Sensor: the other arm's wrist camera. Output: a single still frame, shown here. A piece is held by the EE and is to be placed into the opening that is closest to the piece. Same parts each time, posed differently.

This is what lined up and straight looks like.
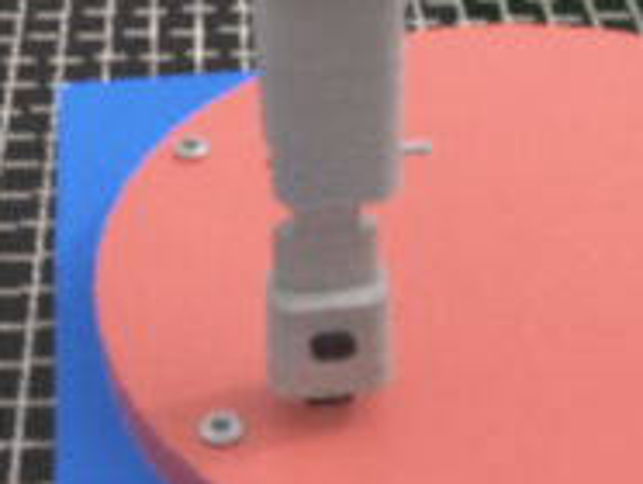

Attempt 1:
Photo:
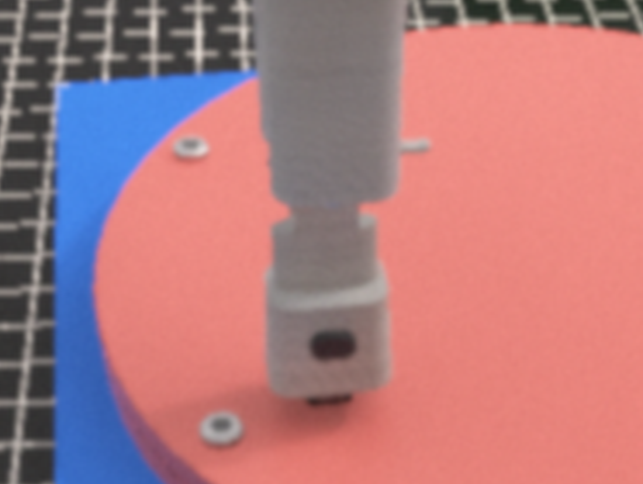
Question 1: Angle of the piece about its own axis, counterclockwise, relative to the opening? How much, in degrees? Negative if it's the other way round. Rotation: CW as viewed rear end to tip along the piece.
0
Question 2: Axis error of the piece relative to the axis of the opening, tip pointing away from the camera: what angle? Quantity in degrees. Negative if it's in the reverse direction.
0
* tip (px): [329, 396]
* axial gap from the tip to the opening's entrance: 0 mm

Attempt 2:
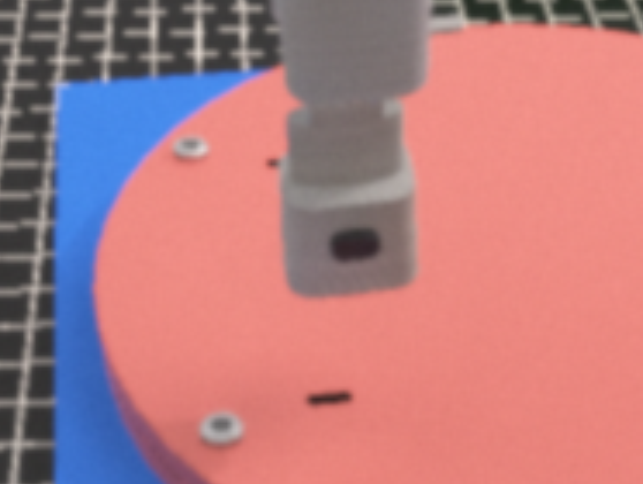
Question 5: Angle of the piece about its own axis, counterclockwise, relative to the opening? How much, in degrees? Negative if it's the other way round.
0
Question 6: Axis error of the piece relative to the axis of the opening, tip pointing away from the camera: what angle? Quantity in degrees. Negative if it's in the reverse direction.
9
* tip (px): [351, 291]
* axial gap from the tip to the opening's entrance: 20 mm

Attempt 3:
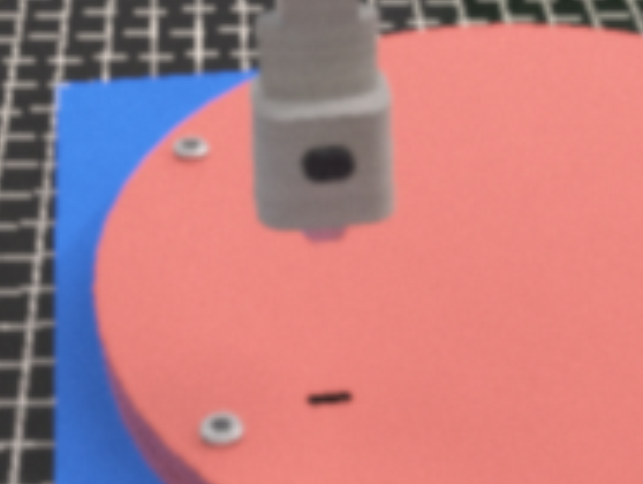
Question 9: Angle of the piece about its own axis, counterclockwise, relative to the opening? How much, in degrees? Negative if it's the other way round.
0
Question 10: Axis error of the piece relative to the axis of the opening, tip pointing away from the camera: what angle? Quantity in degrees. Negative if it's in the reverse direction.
0
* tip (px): [325, 238]
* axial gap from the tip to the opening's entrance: 29 mm
